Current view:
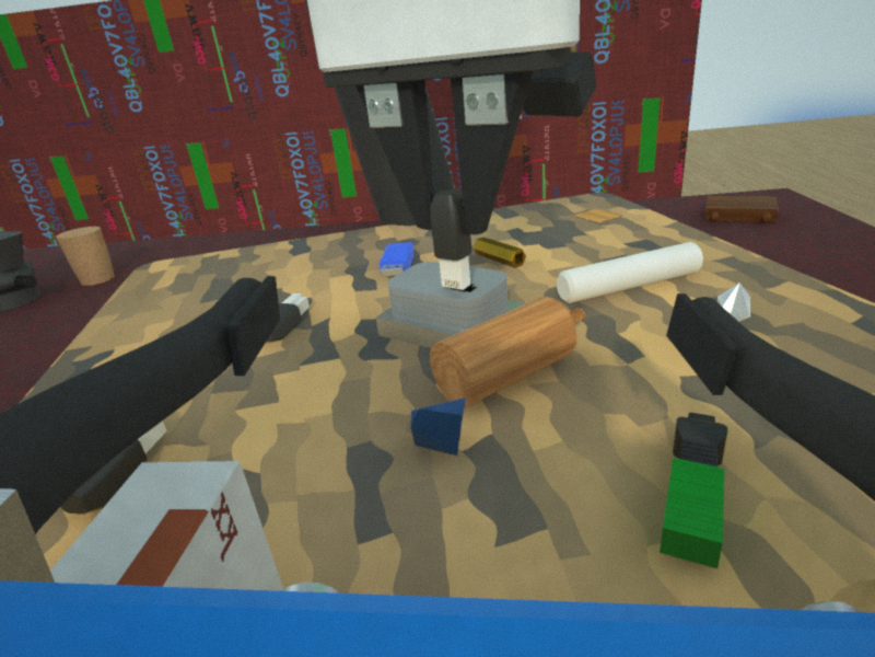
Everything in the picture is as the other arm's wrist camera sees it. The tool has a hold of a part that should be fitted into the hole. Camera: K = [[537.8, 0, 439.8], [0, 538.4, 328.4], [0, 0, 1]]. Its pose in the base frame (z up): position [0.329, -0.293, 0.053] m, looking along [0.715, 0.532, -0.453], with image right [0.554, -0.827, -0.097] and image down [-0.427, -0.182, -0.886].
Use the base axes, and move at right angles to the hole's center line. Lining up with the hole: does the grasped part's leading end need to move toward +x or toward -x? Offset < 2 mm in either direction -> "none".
+x

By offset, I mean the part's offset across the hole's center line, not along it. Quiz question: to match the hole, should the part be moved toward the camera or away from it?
Away from it

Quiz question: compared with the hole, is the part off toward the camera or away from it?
Toward it

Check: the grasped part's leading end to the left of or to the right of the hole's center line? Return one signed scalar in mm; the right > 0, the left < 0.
-3

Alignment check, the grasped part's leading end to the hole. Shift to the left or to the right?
Right

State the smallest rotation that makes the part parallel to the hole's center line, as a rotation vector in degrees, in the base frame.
[0, 0, 0]

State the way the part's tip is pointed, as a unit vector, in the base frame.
[0.00, 0.00, -1.00]

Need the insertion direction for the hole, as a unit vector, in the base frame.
[0.00, 0.00, -1.00]

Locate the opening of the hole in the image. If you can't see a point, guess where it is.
[463, 288]

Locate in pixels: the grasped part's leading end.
[456, 285]

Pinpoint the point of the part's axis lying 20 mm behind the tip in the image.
[452, 244]

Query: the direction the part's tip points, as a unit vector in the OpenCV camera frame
[0.10, 0.89, 0.45]

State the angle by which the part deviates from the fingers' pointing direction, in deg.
0.0

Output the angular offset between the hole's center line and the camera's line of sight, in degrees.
67.1

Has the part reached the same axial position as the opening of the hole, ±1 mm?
No

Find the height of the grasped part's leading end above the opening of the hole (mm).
3

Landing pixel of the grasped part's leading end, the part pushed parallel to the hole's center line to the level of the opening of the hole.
[456, 292]

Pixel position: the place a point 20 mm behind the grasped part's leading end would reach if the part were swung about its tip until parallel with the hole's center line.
[452, 244]
